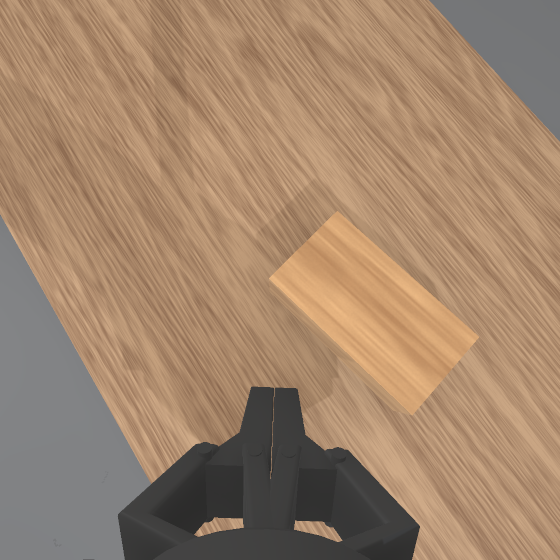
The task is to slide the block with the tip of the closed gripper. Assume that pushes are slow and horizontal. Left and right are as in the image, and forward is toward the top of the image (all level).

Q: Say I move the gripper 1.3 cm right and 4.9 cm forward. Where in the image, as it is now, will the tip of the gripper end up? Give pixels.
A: [304, 288]

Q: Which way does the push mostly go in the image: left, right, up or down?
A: up

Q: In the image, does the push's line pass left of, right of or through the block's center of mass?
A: Left of it

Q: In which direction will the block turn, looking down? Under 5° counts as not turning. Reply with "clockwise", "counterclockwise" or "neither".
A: clockwise
